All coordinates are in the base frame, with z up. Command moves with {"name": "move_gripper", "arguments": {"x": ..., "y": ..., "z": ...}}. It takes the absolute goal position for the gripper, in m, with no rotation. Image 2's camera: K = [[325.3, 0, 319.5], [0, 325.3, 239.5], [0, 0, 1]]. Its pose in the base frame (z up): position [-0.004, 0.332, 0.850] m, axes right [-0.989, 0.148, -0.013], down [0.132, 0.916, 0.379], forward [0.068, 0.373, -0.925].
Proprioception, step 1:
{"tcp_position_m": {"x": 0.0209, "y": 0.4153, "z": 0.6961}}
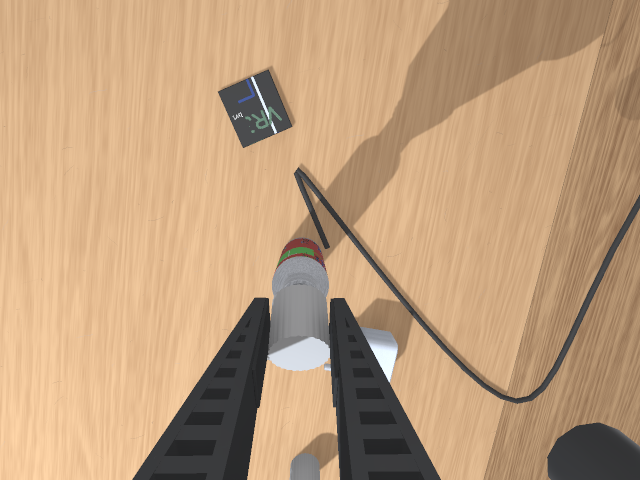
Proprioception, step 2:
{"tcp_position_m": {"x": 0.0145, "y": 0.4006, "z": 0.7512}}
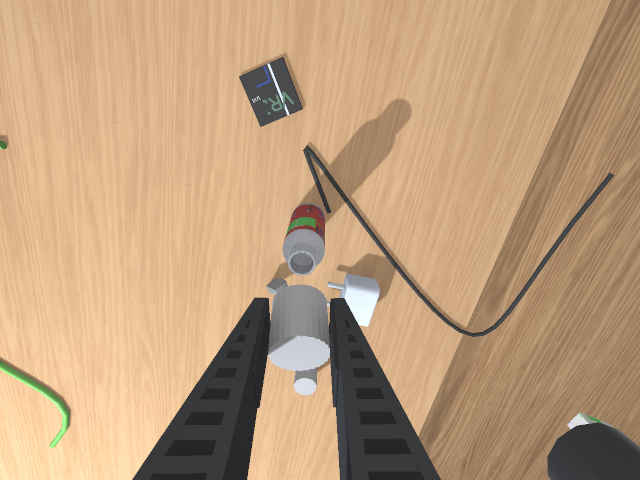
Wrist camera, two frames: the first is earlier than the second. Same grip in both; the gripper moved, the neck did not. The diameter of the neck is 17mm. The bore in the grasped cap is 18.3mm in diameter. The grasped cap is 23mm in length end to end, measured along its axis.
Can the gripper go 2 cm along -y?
{"name": "move_gripper", "arguments": {"x": 0.0145, "y": 0.3806, "z": 0.7512}}
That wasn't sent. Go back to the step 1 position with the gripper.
{"name": "move_gripper", "arguments": {"x": 0.0209, "y": 0.4153, "z": 0.6961}}
